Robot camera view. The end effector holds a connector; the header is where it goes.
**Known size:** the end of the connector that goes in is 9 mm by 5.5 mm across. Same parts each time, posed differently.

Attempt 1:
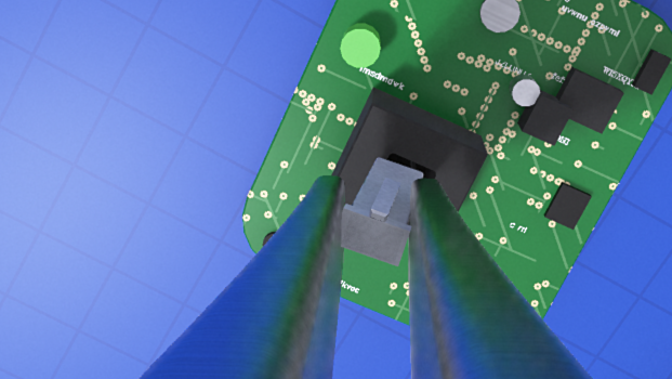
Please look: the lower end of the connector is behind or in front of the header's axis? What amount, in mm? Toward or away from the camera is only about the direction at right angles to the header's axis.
in front, 1.1 mm
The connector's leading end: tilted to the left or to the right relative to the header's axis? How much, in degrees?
right, 8°
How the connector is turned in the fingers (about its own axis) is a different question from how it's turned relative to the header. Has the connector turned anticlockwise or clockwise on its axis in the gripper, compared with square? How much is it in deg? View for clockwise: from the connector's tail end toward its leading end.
clockwise, 15°
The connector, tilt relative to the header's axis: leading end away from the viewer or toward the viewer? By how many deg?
away, 2°
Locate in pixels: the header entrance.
[407, 176]
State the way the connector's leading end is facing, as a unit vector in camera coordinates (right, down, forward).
[0.12, -0.22, 0.97]

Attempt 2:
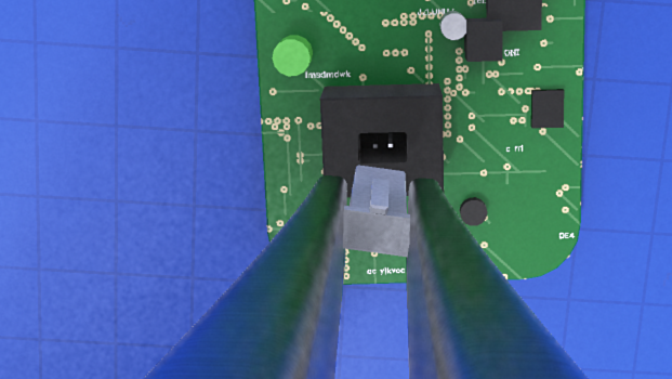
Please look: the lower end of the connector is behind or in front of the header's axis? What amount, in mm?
behind, 3.3 mm
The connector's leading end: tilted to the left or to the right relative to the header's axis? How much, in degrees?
0°
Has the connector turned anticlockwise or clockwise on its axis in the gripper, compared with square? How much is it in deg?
clockwise, 6°
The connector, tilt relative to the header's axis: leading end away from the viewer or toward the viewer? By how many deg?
away, 2°
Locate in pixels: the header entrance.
[382, 147]
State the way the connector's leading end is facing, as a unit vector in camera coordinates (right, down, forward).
[-0.01, -0.16, 0.99]

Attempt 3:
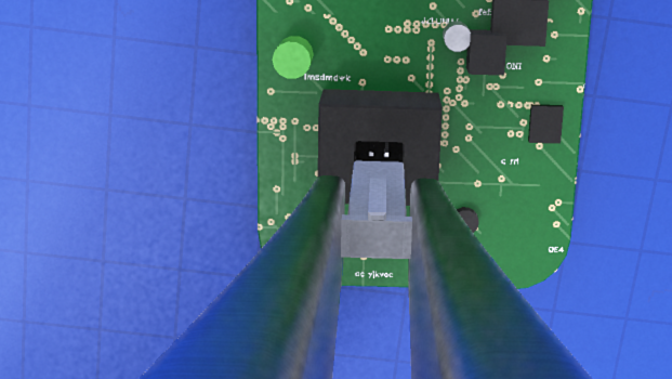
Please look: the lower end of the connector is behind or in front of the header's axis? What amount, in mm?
0.0 mm
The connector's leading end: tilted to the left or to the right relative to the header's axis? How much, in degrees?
0°
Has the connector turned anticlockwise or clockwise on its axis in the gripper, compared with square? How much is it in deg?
0°
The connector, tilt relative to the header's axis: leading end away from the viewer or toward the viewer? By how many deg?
0°
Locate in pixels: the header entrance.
[378, 156]
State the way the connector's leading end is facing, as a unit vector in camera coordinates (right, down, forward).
[-0.02, -0.24, 0.97]

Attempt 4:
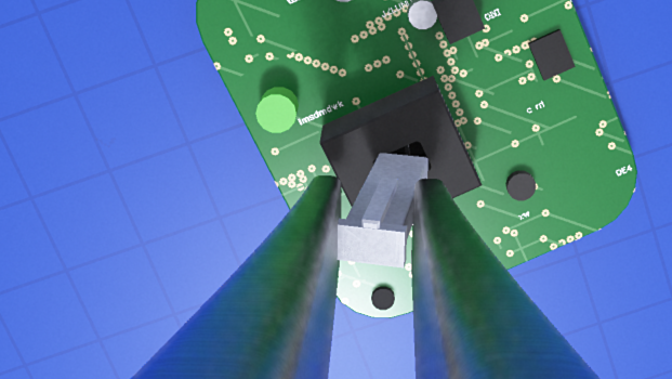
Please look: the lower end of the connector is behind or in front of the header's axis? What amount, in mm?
0.0 mm
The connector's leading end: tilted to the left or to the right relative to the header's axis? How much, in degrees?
right, 14°
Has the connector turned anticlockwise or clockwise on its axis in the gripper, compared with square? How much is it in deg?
anticlockwise, 1°
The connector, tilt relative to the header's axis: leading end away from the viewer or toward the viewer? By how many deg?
toward, 4°
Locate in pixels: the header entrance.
[401, 165]
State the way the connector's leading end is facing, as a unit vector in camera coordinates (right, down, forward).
[0.18, -0.33, 0.93]

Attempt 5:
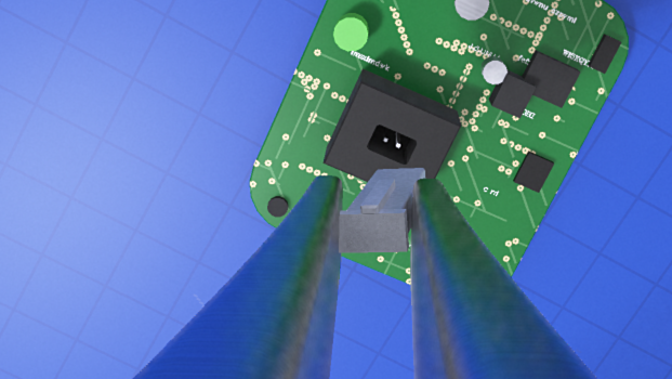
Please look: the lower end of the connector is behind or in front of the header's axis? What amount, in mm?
in front, 1.9 mm
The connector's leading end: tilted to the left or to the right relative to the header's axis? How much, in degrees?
right, 10°
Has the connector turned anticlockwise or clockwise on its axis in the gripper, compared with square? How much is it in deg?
anticlockwise, 6°
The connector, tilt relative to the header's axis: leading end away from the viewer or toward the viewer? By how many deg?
away, 5°
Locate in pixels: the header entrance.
[392, 144]
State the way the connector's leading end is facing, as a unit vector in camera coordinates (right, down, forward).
[0.16, -0.16, 0.97]

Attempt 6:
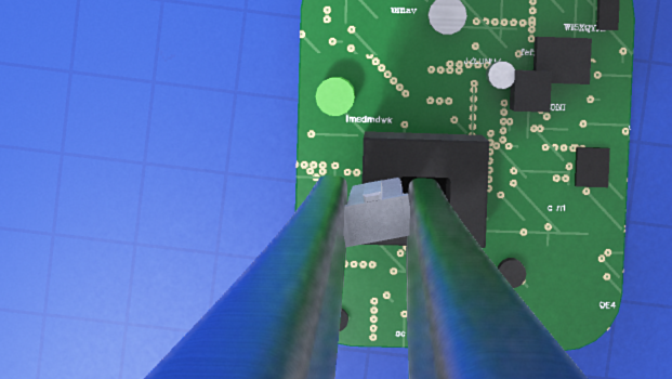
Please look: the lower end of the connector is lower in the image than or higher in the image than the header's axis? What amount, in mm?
higher, 0.1 mm
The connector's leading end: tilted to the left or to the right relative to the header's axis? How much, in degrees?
0°
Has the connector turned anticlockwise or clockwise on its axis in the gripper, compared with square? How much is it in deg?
anticlockwise, 12°
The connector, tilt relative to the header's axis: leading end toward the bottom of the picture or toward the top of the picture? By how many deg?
down, 2°
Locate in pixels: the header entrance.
[424, 193]
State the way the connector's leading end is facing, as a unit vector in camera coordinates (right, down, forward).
[-0.02, -0.01, 1.00]

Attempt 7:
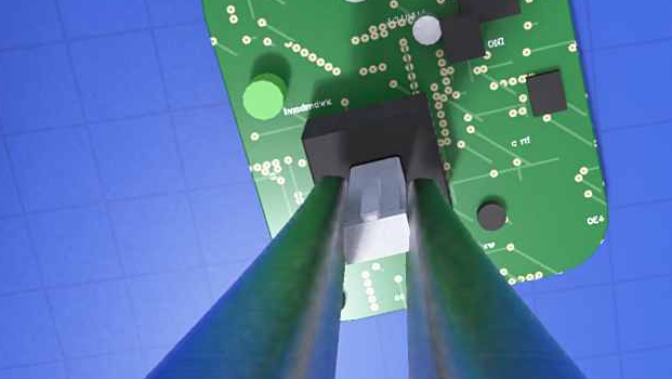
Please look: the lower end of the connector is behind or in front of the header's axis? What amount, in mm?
0.0 mm
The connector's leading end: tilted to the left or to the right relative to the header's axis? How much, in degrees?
0°
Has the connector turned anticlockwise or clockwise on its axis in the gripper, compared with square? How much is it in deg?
anticlockwise, 16°
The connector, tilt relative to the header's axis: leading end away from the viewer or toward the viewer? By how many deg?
0°
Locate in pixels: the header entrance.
[378, 175]
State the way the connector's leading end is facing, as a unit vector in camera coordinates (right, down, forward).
[-0.02, -0.24, 0.97]

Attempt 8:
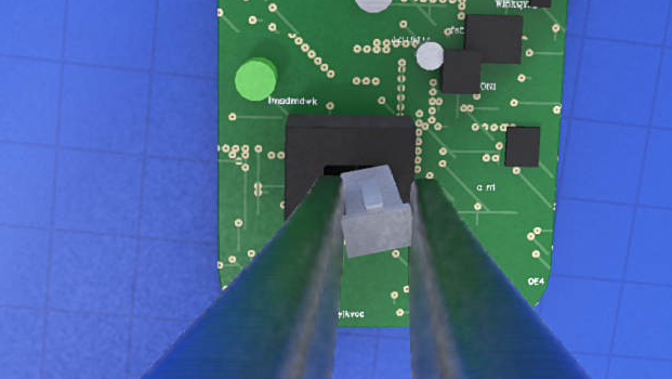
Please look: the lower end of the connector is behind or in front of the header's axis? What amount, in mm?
behind, 0.6 mm
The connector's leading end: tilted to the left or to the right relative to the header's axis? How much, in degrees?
left, 2°
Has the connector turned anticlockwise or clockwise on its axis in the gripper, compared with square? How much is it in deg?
anticlockwise, 12°
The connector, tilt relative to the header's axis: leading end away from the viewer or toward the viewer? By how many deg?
0°
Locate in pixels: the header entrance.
[349, 181]
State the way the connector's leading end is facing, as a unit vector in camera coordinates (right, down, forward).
[-0.11, -0.15, 0.98]
